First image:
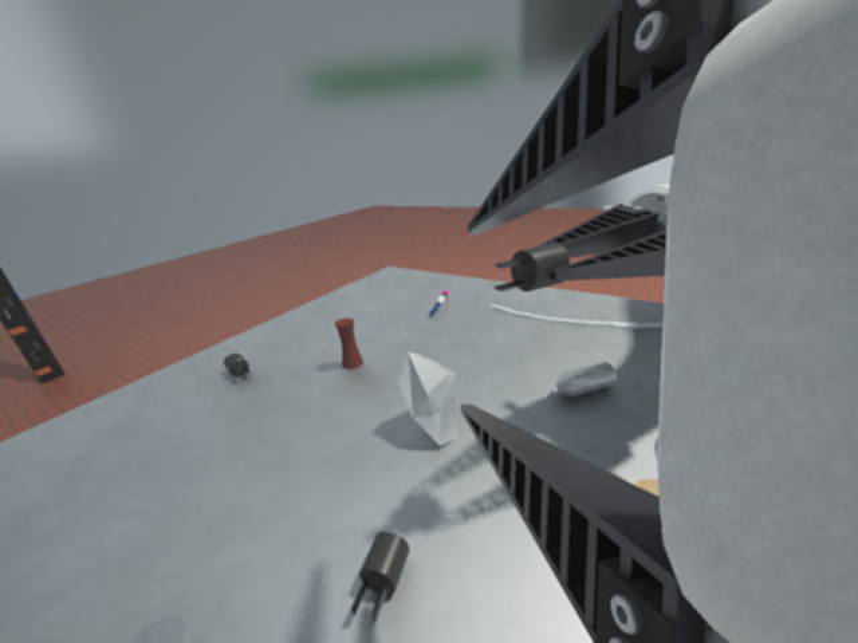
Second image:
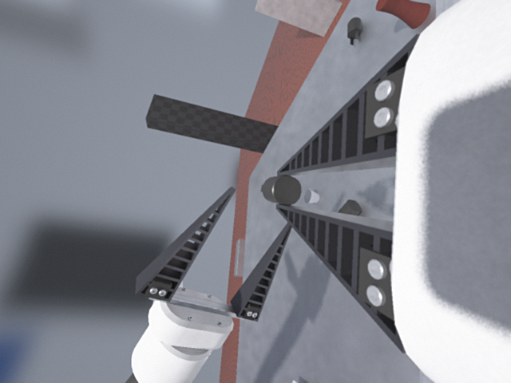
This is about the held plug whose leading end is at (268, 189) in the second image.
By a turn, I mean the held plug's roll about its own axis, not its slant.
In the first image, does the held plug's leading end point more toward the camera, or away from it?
Toward
